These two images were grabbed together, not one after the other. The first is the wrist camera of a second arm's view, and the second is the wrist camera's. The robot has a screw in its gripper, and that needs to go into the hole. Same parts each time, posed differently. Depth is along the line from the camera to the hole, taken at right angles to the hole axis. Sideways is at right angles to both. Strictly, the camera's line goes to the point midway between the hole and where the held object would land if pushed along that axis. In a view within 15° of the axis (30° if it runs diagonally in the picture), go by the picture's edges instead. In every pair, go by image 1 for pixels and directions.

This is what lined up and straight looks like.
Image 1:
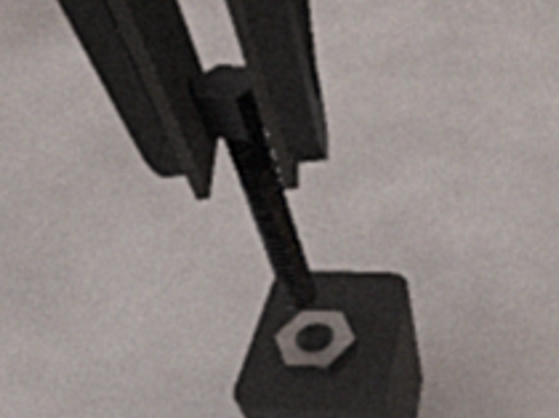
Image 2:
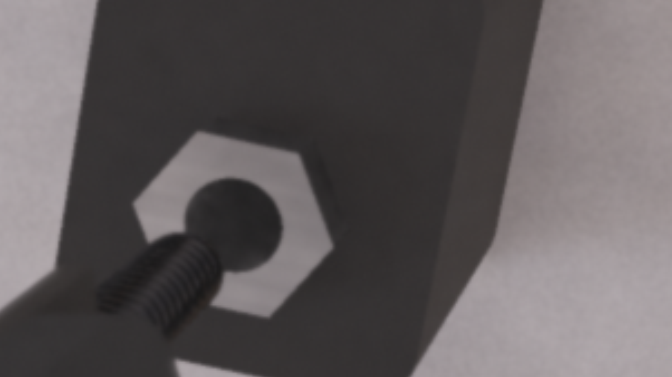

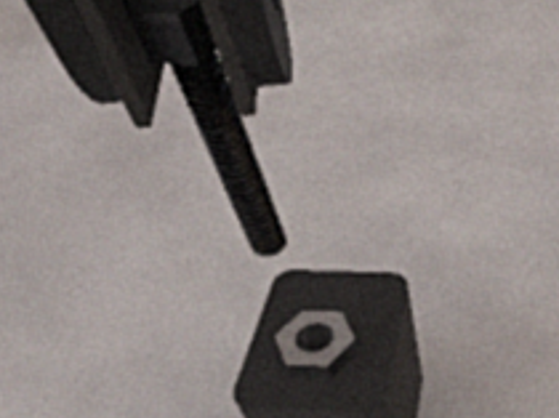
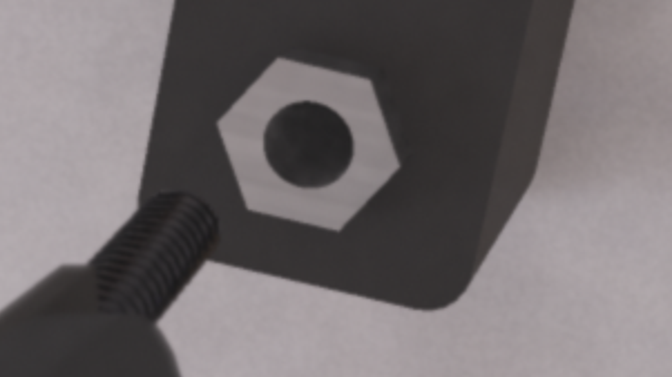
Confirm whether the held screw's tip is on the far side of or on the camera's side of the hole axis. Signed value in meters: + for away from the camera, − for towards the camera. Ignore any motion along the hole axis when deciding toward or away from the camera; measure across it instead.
+0.0009

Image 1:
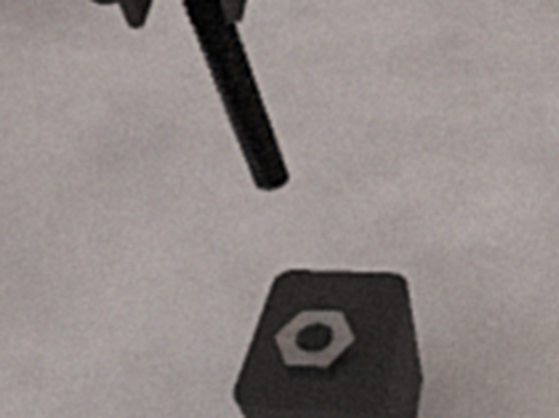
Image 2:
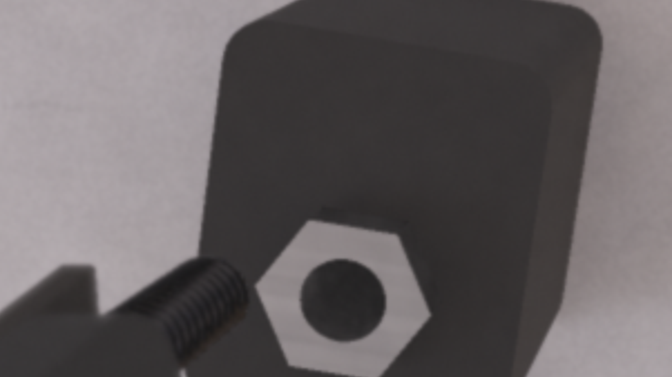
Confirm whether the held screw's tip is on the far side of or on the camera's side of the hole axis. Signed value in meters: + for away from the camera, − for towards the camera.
+0.0095

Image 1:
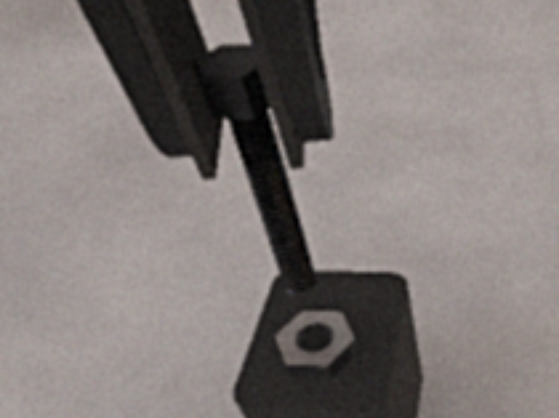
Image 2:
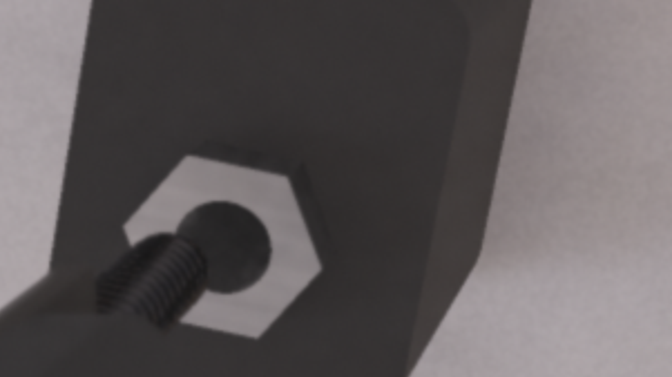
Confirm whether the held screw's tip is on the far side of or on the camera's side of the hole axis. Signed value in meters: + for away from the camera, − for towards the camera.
+0.0021
